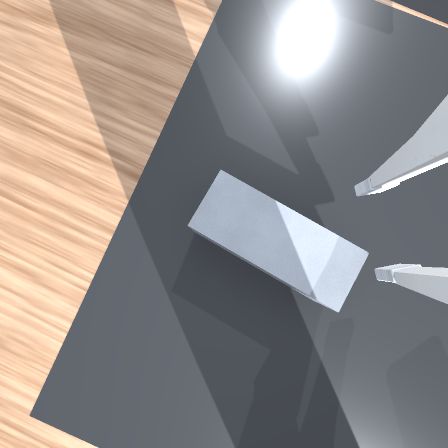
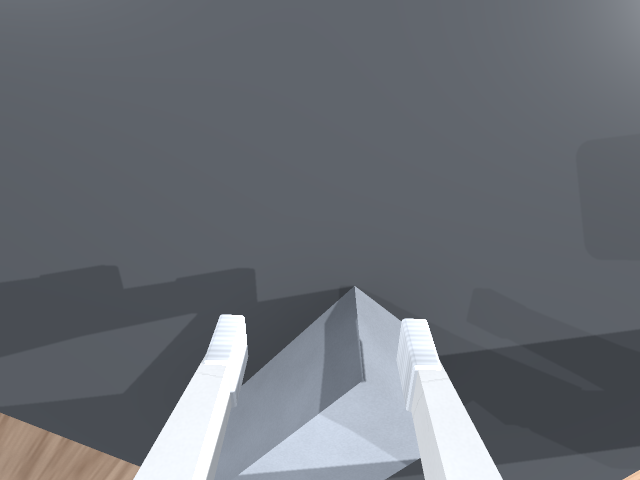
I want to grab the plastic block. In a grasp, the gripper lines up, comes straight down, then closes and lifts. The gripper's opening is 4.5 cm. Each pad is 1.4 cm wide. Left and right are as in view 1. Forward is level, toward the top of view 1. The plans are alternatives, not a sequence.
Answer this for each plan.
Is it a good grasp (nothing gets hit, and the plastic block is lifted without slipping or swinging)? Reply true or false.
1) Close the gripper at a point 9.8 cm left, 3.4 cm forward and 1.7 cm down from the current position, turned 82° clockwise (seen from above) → false
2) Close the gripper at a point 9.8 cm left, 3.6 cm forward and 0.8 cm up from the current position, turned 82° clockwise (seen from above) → false
